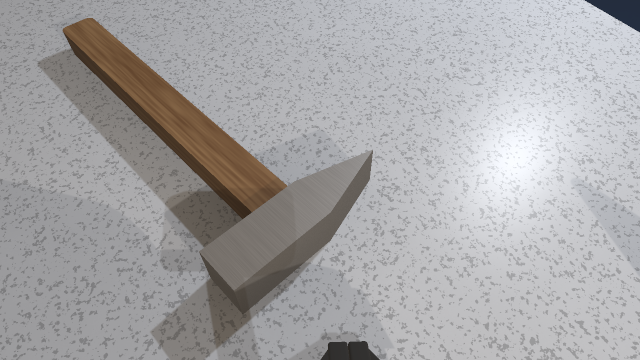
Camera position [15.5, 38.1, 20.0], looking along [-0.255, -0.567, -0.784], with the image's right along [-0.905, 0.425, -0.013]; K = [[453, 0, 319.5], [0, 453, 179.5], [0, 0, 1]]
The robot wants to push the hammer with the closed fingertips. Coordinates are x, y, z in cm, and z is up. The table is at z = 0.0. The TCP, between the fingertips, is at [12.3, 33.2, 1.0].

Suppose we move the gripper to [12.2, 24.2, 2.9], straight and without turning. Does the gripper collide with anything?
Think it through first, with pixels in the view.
Path of the gripper's tip: [347, 359] to [265, 174]
Height above the table: 1.0 cm to 2.9 cm
After 4.5 cm, a finger hits the hammer at [287, 246].
Answer: Yes.
